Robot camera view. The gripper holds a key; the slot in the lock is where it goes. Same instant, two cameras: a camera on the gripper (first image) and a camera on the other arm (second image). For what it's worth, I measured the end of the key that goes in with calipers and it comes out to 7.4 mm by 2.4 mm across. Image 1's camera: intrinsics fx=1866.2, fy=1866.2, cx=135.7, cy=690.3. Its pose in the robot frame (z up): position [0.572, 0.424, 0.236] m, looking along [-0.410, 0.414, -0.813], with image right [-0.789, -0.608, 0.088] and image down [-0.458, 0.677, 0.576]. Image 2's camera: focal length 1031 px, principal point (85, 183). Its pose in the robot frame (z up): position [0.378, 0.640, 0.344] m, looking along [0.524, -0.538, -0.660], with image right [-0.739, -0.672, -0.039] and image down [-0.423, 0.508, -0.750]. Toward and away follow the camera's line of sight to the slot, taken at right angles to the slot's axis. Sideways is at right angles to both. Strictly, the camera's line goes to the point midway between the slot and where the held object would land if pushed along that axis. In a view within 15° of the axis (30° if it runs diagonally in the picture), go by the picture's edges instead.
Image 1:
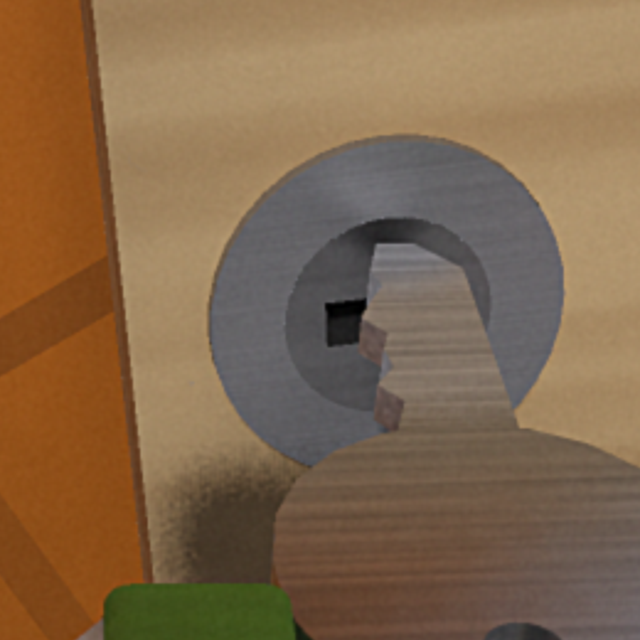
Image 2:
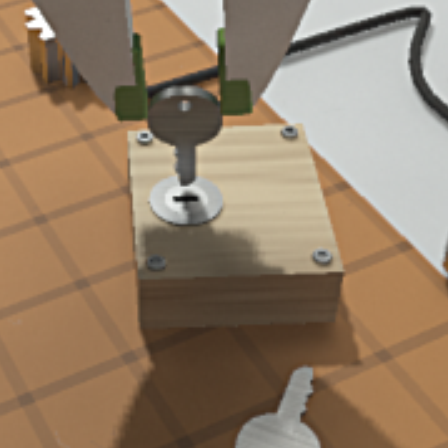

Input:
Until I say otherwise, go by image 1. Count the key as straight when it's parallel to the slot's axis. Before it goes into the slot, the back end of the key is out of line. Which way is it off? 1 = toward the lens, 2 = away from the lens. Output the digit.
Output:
2

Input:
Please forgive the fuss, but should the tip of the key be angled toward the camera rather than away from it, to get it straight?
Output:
No

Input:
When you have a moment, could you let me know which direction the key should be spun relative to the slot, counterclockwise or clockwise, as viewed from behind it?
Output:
Counterclockwise

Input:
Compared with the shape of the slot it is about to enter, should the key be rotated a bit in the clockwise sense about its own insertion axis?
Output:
No

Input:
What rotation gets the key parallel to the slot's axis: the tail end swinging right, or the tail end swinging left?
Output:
right

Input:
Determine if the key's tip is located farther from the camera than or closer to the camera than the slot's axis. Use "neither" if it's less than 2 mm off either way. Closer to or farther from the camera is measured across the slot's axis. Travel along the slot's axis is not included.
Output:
closer
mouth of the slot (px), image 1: (387, 317)
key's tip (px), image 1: (391, 260)
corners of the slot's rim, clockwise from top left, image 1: (325, 303), (449, 287), (449, 331), (326, 346)
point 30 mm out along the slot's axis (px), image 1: (504, 560)
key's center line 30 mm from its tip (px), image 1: (490, 582)
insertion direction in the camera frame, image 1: [-0.09, -0.58, 0.81]
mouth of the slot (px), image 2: (186, 198)
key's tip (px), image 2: (184, 183)
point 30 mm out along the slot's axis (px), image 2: (188, 122)
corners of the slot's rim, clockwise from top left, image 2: (172, 196), (198, 195), (199, 201), (173, 202)
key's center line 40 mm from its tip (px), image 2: (185, 93)
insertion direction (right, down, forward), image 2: [0.04, 0.75, 0.66]
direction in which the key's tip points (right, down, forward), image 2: [0.07, 0.63, 0.77]
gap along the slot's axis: 2 mm
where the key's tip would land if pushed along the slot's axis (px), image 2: (184, 188)
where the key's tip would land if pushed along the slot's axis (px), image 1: (384, 246)

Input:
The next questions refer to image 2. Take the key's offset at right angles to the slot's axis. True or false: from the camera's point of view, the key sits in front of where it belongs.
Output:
False

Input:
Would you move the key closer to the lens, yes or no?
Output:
Yes

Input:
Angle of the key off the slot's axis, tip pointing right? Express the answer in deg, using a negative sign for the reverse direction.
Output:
+1
